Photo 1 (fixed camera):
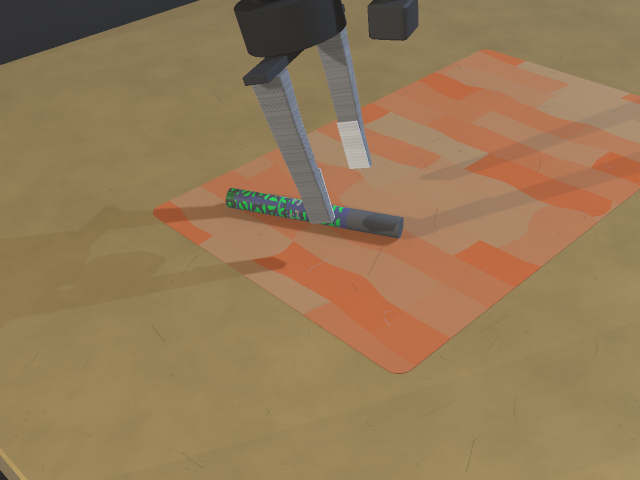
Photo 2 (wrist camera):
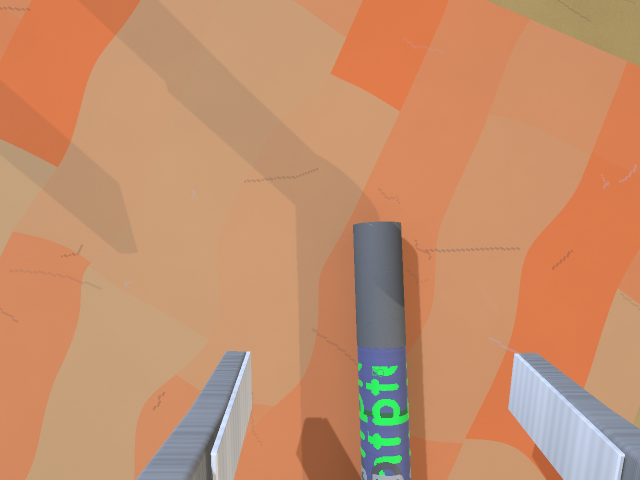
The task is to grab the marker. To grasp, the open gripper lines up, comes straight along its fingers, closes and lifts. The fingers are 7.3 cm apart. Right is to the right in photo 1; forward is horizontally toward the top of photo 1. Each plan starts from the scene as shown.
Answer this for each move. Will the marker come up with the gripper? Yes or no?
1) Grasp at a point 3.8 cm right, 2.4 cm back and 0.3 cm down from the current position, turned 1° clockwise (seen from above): No
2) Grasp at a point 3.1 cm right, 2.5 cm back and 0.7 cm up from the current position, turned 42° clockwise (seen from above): No
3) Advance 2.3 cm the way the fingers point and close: Yes
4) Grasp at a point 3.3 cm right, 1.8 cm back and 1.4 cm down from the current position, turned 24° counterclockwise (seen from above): No
